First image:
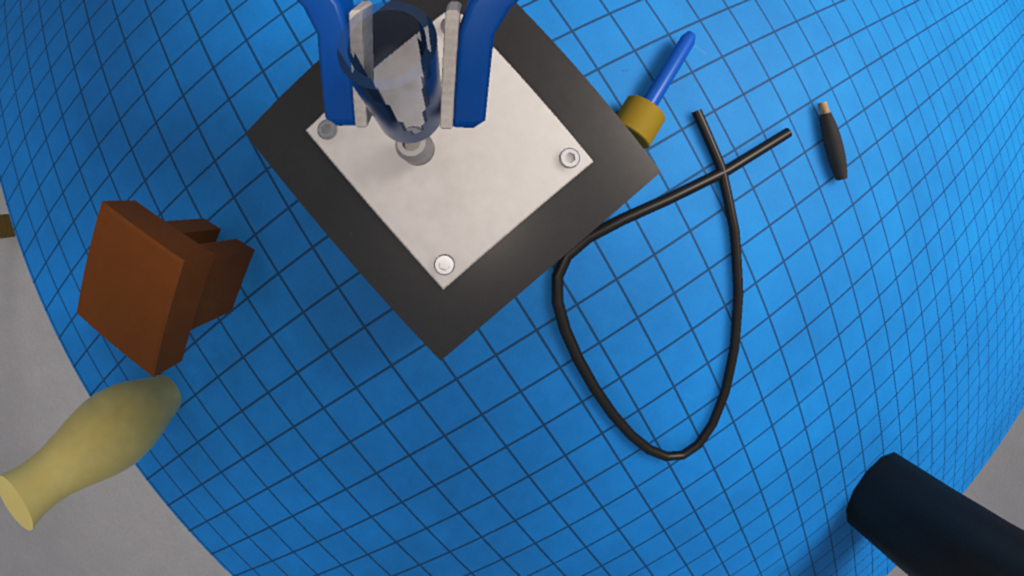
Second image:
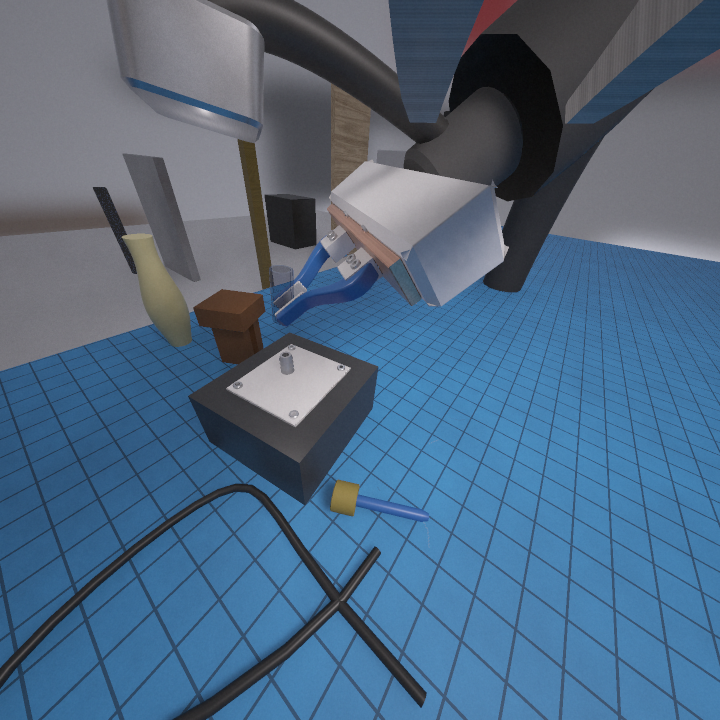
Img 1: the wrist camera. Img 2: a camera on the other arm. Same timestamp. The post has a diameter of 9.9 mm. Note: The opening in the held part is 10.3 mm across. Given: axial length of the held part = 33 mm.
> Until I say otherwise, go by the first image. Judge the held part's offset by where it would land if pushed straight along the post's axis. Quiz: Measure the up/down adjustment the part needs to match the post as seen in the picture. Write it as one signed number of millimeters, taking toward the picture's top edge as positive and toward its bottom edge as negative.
-1 mm
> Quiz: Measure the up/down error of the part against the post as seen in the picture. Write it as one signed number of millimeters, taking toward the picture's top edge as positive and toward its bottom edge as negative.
+1 mm
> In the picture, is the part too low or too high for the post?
It's too high in the picture.
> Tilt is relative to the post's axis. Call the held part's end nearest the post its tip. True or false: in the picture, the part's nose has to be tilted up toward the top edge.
True
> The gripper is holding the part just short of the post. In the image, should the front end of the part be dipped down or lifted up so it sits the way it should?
up
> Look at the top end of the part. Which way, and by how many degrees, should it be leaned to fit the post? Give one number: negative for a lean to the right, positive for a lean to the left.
+3°
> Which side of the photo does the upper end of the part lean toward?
The right.
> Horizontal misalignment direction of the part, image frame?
right
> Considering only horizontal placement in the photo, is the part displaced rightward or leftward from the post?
It's displaced rightward.
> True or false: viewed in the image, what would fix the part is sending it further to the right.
False
